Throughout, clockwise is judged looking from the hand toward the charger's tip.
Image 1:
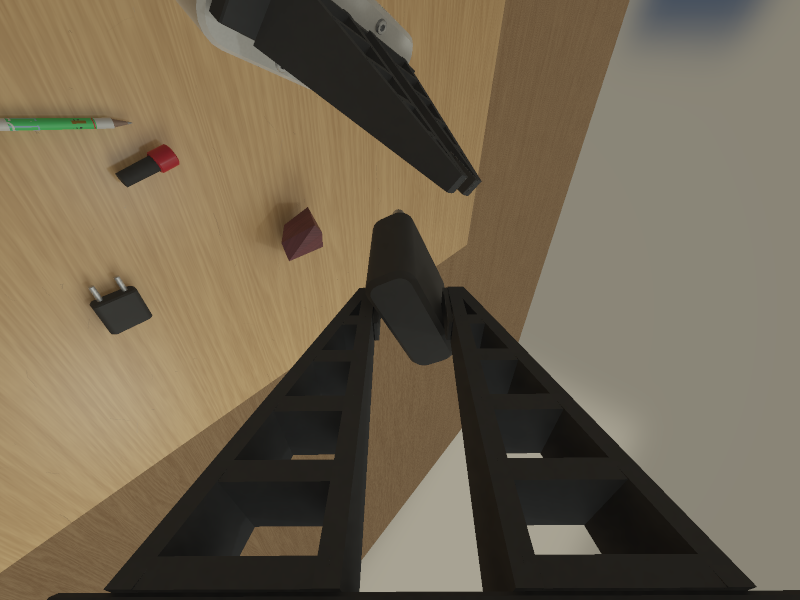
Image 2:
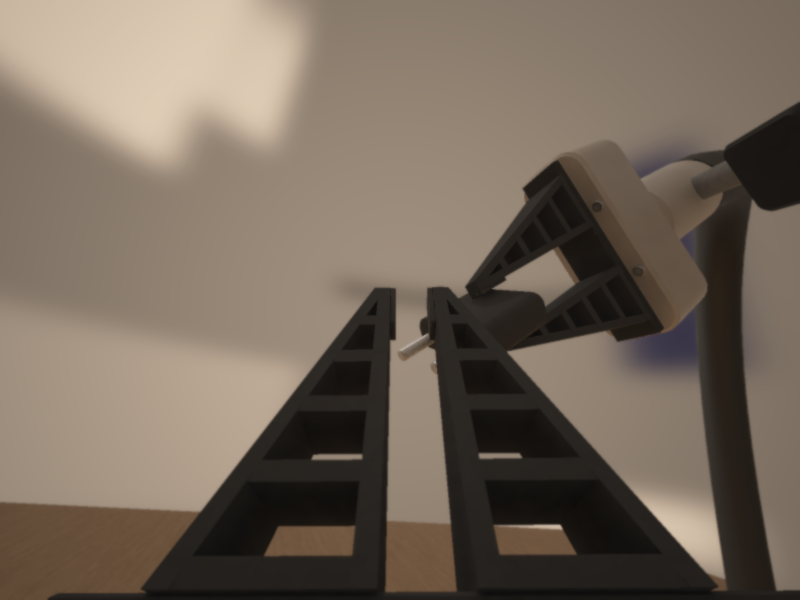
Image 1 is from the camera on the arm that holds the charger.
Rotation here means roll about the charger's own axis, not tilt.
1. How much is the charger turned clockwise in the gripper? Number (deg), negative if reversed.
-25
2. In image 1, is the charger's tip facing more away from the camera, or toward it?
Away
